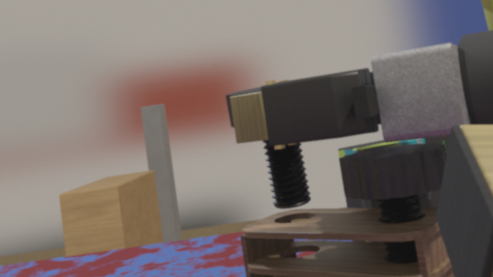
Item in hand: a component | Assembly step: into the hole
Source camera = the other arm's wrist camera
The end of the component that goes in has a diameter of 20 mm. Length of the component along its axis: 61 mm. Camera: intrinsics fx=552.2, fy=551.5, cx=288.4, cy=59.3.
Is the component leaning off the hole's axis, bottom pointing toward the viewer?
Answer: no

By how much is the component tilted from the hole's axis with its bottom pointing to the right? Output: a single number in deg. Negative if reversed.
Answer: +2

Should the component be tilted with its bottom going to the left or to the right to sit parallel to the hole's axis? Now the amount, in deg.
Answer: left, 2°

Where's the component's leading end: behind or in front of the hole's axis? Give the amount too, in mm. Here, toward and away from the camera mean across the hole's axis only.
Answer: Hard to tell from this view: probably between 7.0 mm in front and 4.0 mm behind. A closer look or another angle would help.

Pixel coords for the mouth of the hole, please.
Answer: [294, 217]

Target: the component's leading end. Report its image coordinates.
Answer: [292, 203]

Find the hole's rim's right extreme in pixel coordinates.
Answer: [314, 214]

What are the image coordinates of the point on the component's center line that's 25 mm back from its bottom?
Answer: [284, 155]

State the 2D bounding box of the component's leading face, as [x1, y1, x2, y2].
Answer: [275, 197, 310, 208]

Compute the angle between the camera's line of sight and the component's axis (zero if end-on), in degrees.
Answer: 75°

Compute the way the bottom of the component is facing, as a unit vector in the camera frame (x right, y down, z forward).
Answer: [0.18, 0.98, 0.00]

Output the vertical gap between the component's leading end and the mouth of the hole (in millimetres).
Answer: 7.6 mm

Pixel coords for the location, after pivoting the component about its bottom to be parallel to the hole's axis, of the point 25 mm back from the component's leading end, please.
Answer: [285, 154]

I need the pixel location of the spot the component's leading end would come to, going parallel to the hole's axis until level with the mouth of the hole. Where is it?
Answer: [294, 218]

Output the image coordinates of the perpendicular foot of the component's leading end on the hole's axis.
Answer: [292, 202]

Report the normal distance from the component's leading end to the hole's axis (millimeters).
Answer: 0.6 mm
